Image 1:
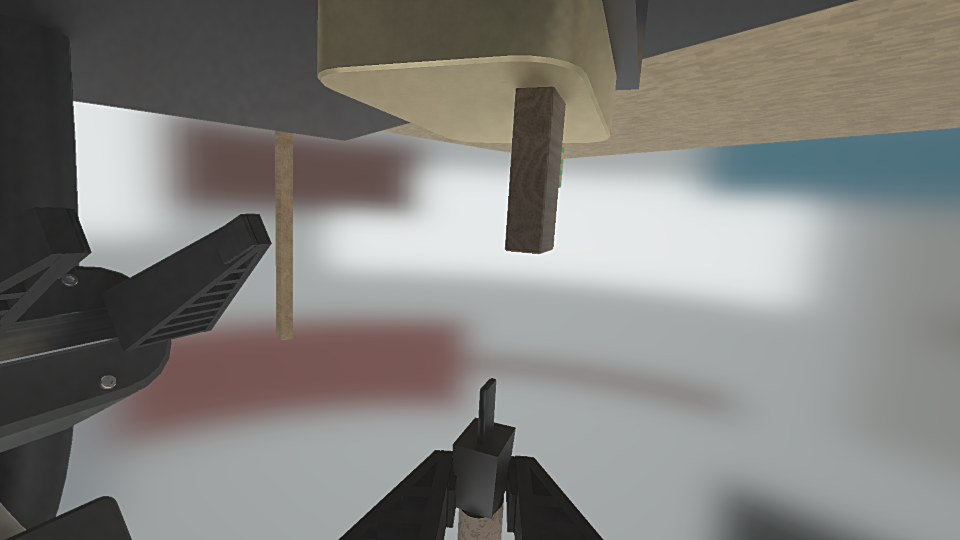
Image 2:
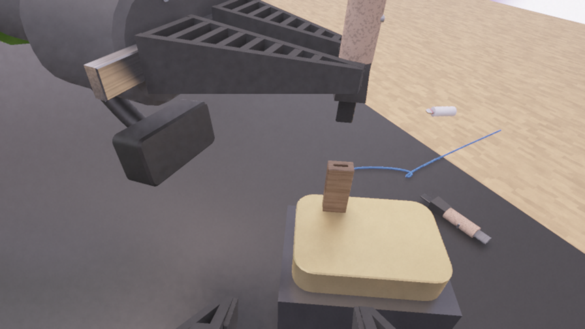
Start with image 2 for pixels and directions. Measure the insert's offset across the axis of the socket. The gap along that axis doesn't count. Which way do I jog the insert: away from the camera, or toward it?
away
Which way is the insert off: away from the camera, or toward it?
toward
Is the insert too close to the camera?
Yes.
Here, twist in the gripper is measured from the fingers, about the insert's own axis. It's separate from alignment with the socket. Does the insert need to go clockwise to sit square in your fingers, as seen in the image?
Yes
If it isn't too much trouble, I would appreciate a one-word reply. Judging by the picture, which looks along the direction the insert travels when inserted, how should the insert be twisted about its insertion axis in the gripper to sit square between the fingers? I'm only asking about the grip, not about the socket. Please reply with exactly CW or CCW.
CW
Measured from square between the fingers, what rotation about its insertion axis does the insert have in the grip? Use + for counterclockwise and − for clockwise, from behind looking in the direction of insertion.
19.0°
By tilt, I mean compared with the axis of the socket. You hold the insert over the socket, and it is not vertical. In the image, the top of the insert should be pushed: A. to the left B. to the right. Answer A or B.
A
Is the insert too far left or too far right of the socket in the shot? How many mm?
Left, 2.2 mm
